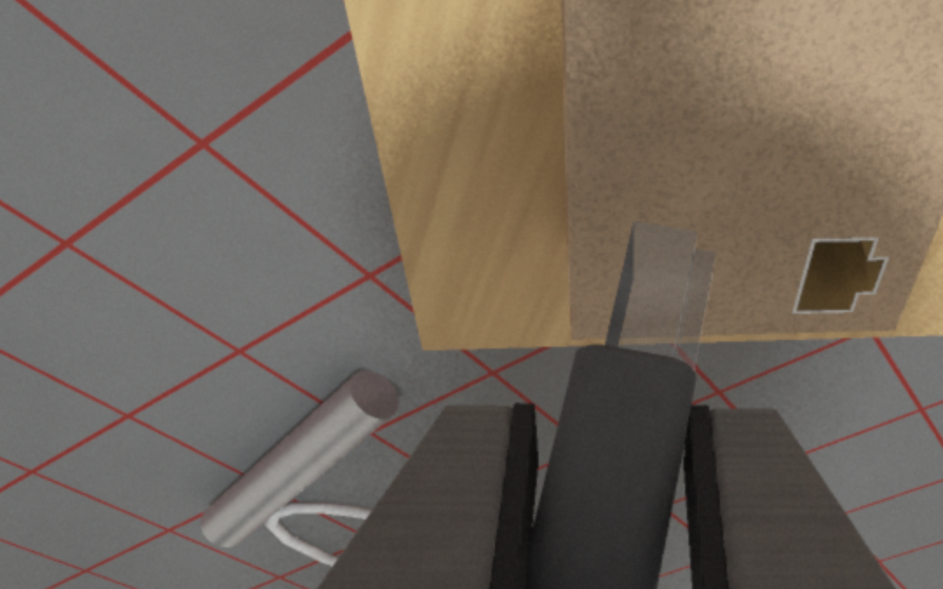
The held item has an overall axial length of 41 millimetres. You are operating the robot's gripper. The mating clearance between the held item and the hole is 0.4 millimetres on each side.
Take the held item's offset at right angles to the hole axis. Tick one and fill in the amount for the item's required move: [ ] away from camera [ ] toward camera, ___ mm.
Away from camera, 20.1 mm
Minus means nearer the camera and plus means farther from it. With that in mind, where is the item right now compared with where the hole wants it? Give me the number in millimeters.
-20.1 mm
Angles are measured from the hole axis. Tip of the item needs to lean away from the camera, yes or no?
Yes
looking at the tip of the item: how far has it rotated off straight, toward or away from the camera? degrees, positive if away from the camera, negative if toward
-12°
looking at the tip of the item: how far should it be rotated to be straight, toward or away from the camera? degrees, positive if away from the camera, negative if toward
+12°
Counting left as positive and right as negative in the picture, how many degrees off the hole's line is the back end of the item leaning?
19°
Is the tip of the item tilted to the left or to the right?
The tip is tilted to the right.
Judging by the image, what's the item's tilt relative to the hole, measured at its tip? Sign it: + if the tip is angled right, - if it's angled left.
19°
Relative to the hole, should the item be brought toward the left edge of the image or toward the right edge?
It should be brought toward the right edge.
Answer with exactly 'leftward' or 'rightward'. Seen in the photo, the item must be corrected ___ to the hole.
rightward
